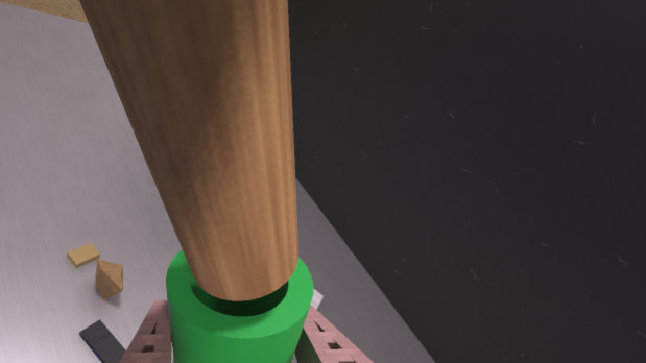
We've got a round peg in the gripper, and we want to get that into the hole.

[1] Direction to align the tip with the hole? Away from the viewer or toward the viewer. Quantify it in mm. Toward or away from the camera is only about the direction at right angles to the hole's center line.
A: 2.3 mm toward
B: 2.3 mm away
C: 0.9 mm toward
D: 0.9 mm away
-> B
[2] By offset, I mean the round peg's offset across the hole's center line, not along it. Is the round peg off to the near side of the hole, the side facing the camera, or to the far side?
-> near
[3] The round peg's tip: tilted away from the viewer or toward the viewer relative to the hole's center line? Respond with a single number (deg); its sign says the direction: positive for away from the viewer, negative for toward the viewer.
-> +8
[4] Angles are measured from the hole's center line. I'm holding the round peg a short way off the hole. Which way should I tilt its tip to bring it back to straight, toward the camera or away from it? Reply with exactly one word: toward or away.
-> toward
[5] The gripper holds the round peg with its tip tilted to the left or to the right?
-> The tip is tilted to the right.
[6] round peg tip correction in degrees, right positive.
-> -12
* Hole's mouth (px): (238, 277)
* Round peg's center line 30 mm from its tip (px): (207, 101)
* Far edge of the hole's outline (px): (241, 246)
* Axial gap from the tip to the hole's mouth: 6.7 mm
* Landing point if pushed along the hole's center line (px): (241, 286)
